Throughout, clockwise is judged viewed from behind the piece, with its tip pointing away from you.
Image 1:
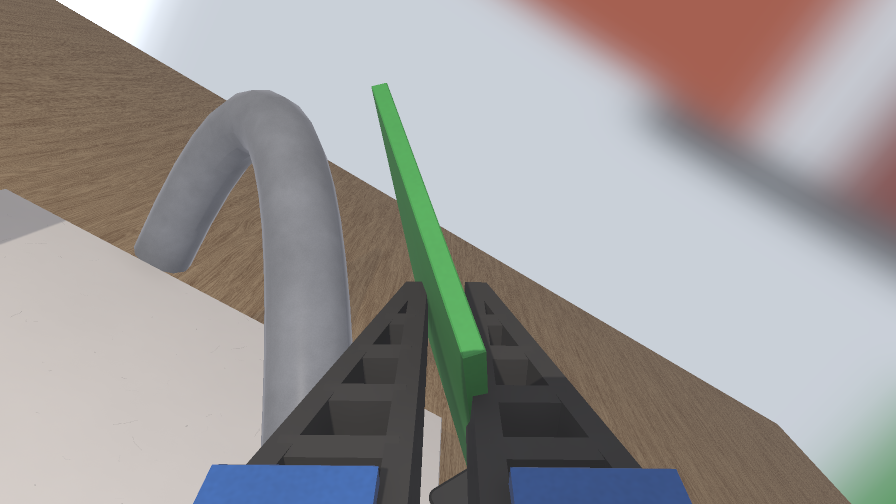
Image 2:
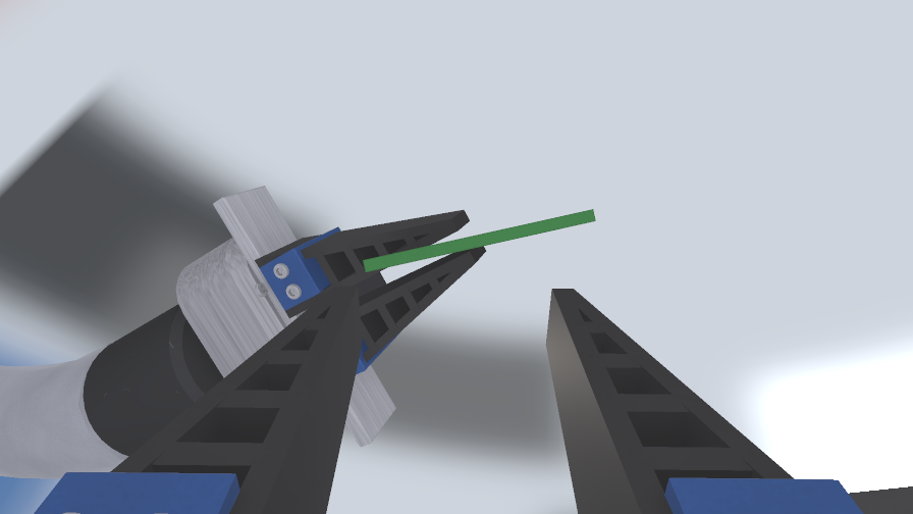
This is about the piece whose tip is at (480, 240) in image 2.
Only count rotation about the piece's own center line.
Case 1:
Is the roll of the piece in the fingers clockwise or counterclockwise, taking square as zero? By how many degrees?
Counterclockwise, 17 degrees
